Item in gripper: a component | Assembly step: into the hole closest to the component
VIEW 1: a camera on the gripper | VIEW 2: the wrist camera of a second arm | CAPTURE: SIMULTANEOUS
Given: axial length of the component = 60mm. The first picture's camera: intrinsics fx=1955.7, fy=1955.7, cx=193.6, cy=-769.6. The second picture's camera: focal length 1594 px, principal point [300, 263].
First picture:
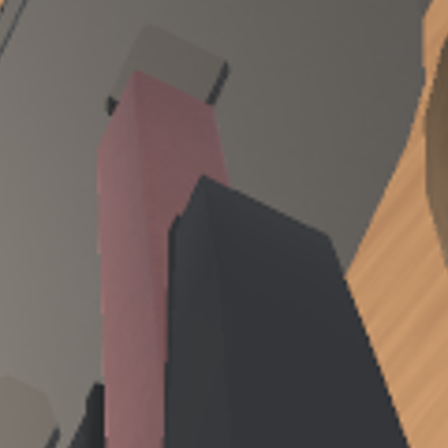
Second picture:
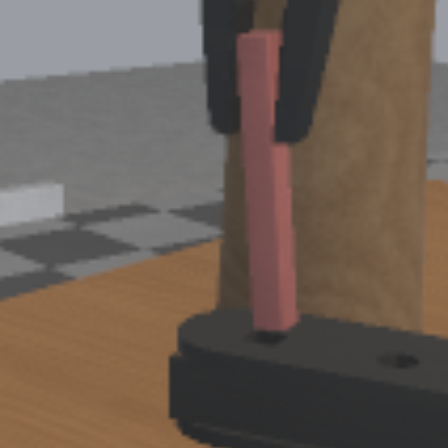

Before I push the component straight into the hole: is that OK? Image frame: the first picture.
Not yet. Tilt the component's back end 2.3 degrees left and 4.7 degrees away from the camera, pivoting on its leading end. Move the component 1 mm right and 2 mm toward the camera. Then push it straight in.
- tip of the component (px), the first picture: [155, 131]
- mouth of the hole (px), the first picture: [167, 87]
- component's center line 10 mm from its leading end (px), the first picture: [161, 177]
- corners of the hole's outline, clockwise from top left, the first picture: [144, 20], [233, 64], [190, 155], [101, 111]
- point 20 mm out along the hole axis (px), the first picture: [169, 202]
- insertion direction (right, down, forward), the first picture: [-0.02, 0.05, 1.00]
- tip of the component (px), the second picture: [275, 325]
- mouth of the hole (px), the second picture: [264, 337]
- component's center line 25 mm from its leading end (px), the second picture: [269, 206]
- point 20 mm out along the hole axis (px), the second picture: [267, 244]
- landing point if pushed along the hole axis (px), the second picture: [275, 339]
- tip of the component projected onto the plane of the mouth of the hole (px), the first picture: [155, 115]
